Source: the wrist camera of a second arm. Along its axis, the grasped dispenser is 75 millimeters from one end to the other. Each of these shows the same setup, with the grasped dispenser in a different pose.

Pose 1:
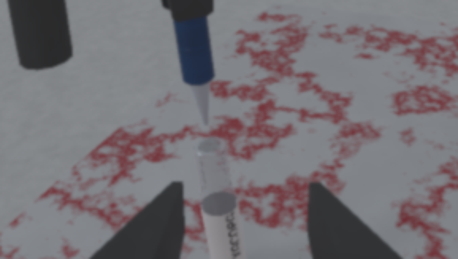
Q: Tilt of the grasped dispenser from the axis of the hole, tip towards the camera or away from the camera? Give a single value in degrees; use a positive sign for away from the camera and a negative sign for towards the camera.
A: 0
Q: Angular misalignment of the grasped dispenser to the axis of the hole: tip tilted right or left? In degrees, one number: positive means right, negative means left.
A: 0
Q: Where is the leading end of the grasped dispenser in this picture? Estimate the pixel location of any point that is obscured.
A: (206, 124)

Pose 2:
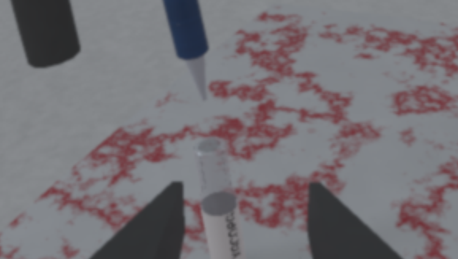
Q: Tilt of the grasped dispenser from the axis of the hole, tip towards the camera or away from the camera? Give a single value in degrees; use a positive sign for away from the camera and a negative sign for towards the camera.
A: 0
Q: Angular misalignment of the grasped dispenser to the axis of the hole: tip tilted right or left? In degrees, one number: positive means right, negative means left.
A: 5
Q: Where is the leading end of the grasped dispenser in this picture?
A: (204, 99)

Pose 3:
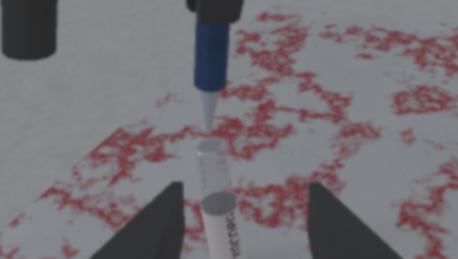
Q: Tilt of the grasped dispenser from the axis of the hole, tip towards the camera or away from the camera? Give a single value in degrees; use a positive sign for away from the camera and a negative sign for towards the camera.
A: -2
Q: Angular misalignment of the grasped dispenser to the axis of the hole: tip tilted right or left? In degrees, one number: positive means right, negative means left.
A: -10
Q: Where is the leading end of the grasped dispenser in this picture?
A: (207, 133)

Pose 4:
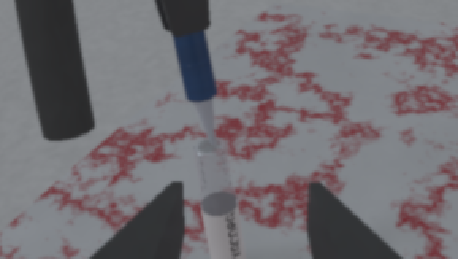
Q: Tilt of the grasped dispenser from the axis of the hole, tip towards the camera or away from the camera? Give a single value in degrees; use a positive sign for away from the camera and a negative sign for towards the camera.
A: -10
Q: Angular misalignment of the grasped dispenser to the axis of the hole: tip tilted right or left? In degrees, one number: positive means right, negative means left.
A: 3
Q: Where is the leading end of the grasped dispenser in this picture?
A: (212, 143)

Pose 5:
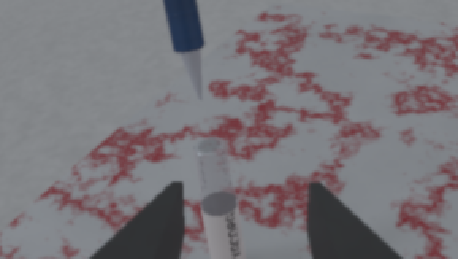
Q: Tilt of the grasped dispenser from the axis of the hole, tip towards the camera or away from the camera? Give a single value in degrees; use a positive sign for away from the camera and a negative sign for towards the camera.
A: -15
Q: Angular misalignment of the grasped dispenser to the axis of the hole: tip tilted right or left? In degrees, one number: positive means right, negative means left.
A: 3
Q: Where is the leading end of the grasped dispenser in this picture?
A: (200, 99)

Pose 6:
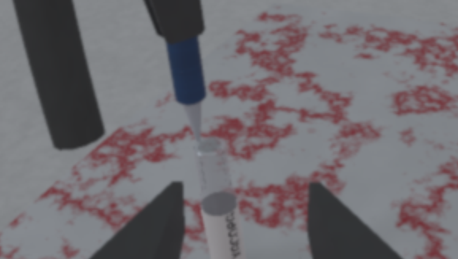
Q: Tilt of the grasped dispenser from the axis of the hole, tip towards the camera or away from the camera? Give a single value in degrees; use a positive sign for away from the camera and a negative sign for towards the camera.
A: 1
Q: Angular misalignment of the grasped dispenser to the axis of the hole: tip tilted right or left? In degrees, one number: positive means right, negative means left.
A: 0
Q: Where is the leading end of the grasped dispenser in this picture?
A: (198, 140)

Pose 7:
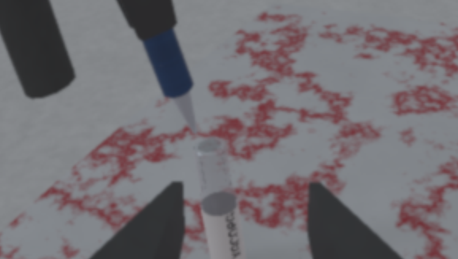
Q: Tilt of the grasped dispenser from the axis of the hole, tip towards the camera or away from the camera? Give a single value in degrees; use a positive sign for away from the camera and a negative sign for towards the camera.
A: 1
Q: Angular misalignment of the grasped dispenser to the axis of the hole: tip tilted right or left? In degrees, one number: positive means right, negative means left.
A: 10
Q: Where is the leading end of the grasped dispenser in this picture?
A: (195, 132)

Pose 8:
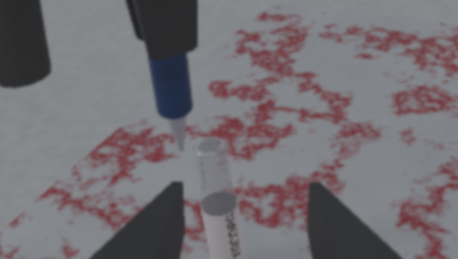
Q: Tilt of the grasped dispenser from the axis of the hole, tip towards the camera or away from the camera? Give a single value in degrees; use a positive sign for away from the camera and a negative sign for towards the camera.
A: 12
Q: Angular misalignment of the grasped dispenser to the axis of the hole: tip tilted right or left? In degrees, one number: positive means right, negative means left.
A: -2
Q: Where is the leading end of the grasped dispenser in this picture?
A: (181, 150)
